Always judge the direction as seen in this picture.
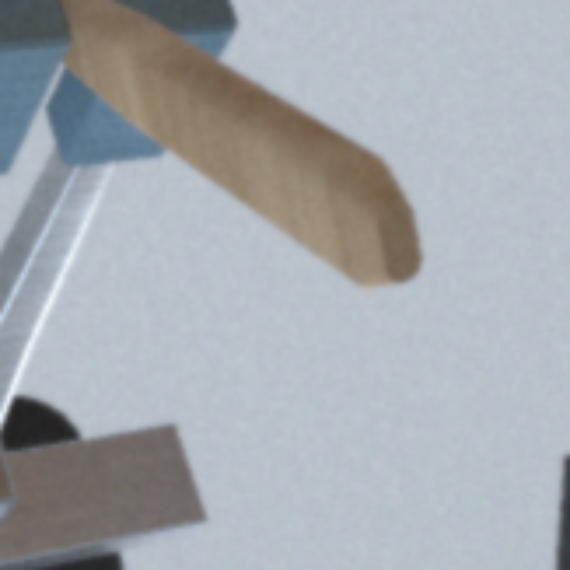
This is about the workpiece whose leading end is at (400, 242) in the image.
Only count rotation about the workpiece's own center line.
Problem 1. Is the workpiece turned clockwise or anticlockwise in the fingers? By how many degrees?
Anticlockwise, 16.2 deg
